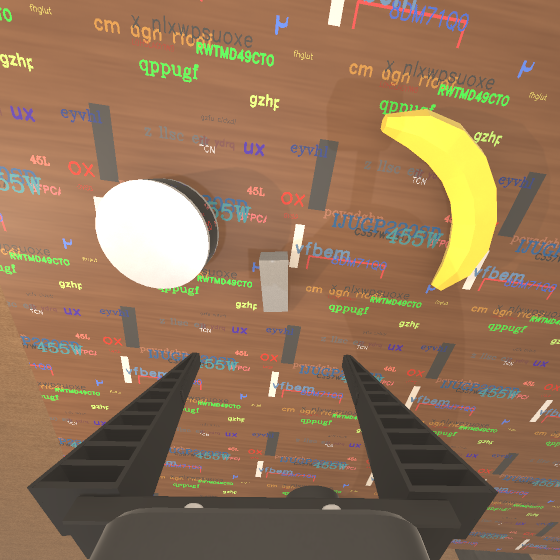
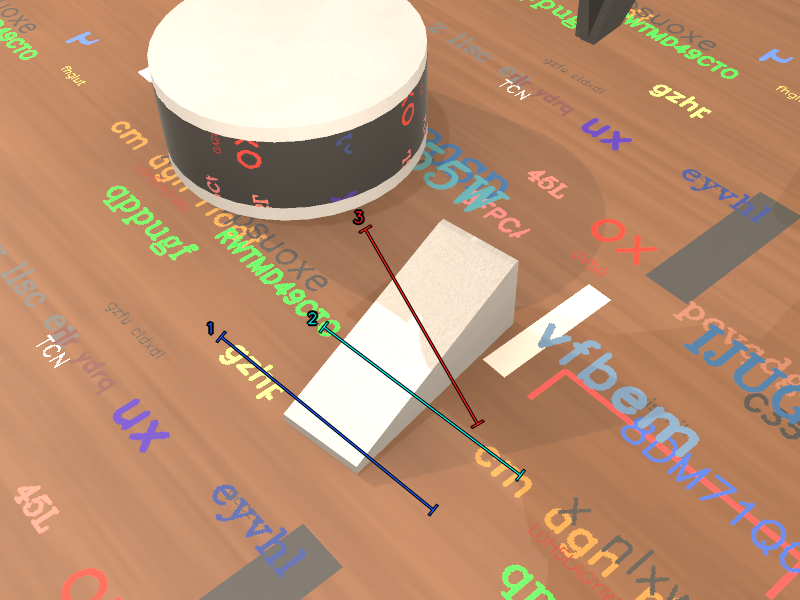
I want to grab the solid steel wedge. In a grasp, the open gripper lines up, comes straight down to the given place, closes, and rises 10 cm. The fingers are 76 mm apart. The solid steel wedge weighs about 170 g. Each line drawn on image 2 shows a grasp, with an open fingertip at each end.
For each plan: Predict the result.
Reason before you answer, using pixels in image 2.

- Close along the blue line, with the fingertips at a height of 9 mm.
Open fingertips: [221, 336] and [433, 510]
Way in: clear.
Between the pads: nothing. They close 4 mm short of it.
Answer: The fingers miss it, and close on air.
